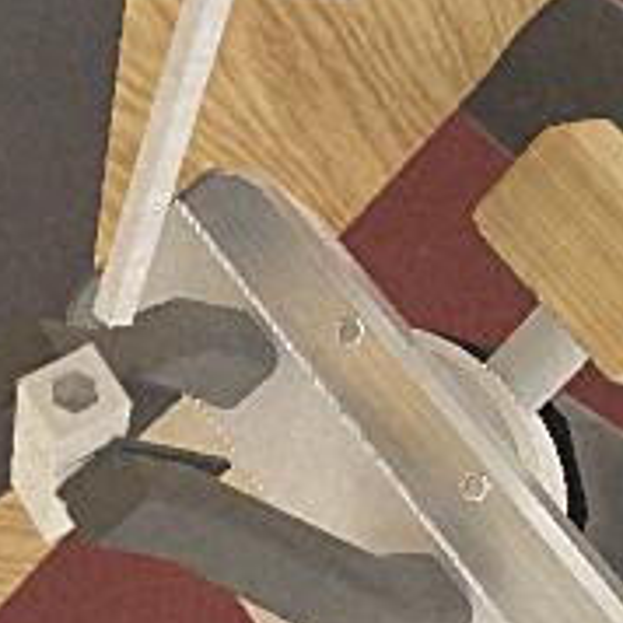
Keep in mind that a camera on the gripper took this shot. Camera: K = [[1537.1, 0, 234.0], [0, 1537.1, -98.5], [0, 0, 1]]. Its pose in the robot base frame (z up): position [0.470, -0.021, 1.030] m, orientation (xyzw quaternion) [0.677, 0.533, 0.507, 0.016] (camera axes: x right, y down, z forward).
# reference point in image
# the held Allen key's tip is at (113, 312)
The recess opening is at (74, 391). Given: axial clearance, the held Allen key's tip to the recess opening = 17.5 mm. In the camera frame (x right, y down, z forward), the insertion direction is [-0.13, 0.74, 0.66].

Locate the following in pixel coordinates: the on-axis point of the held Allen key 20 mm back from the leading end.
(158, 164)

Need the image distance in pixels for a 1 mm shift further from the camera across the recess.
8.4

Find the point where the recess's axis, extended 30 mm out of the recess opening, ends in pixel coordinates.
(94, 227)

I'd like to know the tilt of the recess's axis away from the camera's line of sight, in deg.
30.1

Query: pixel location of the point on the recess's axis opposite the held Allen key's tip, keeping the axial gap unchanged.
(85, 301)

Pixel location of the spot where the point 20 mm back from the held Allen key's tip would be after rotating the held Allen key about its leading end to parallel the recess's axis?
(130, 191)

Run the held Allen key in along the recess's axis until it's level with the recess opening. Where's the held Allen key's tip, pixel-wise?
(100, 402)

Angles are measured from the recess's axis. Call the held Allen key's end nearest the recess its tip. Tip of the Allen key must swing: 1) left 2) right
2

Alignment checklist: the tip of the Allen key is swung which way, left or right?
left

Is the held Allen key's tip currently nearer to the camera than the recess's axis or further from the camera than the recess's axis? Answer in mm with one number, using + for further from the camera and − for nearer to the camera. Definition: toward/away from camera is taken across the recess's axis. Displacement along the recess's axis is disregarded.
-0.9

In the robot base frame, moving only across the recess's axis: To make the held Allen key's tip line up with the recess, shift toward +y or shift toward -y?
-y

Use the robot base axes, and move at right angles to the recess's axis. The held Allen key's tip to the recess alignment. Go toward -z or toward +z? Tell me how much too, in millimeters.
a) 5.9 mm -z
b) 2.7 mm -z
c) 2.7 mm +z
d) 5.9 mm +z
b

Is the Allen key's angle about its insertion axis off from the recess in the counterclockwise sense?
No.

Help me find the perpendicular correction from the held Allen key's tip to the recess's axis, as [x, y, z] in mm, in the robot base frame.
[-0.1, -1.4, -2.7]

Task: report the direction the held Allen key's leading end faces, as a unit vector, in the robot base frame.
[0.96, -0.29, 0.06]

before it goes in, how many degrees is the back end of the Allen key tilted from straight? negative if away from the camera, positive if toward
-11.3°

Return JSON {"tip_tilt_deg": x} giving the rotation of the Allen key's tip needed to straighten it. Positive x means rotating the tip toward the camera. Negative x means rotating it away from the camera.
{"tip_tilt_deg": -11.3}
